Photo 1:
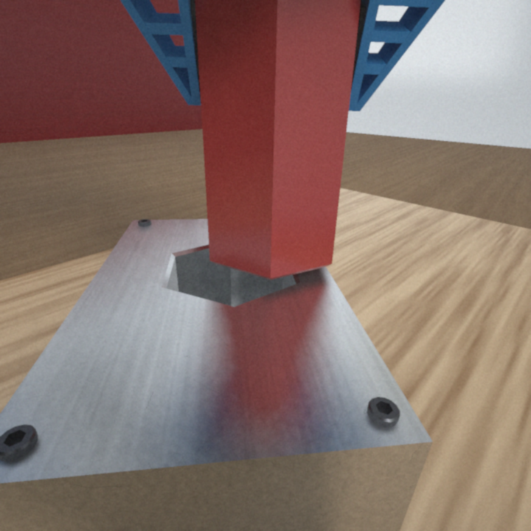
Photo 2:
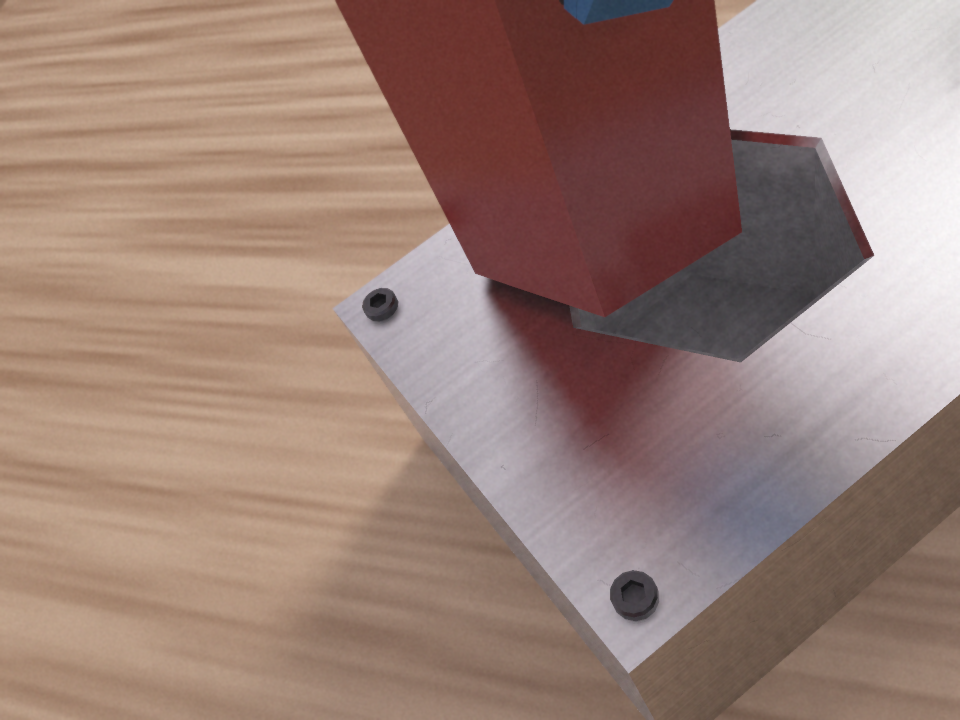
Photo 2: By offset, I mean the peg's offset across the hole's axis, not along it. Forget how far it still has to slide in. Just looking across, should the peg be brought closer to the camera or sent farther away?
closer
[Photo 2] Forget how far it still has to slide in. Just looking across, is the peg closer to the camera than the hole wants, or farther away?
farther away
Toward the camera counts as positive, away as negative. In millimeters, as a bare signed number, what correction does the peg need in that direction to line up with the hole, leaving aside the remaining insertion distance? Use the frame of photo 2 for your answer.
7.5
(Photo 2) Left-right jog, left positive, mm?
-11.8 mm
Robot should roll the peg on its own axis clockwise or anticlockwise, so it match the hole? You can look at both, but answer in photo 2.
anticlockwise
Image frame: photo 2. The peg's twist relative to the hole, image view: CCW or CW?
CW
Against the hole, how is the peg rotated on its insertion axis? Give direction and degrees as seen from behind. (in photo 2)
Clockwise 8°
